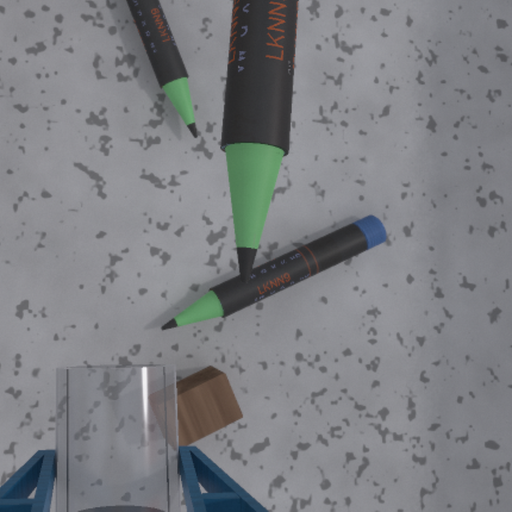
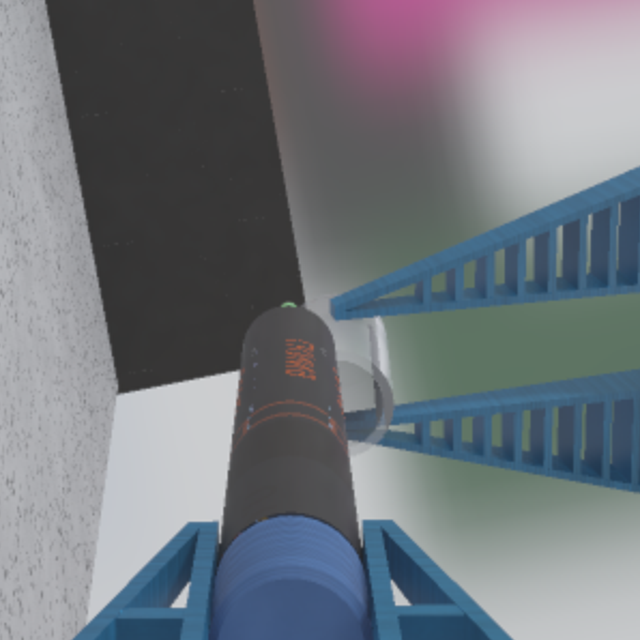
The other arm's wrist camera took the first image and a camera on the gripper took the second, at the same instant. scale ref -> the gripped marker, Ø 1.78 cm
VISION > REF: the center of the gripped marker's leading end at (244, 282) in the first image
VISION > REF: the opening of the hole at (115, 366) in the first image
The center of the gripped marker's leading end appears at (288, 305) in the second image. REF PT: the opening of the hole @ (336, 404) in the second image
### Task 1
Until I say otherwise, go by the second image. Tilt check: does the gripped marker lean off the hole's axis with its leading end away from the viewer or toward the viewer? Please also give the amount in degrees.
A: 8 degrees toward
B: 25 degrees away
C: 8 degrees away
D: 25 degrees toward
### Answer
C
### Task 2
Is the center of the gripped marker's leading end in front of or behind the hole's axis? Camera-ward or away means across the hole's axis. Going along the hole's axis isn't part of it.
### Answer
in front
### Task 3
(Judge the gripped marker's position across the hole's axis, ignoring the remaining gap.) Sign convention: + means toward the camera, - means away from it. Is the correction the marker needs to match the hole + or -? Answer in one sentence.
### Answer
The correction is -.
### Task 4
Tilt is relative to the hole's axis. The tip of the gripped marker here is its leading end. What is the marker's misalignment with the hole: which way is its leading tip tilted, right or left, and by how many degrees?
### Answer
Left, 2 degrees
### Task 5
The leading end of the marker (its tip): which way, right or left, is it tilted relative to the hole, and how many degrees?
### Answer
Left, 2°
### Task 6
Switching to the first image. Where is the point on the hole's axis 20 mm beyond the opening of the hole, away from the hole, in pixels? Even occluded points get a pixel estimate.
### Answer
(114, 278)
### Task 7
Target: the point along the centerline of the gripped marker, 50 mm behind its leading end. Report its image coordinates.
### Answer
(258, 95)
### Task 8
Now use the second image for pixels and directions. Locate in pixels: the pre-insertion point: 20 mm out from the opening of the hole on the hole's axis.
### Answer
(336, 446)
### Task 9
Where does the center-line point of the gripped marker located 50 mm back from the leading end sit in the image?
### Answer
(289, 376)
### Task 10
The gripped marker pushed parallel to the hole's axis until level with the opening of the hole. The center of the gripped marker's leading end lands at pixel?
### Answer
(291, 273)
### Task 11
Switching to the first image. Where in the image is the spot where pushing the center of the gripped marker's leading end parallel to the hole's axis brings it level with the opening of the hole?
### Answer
(249, 361)
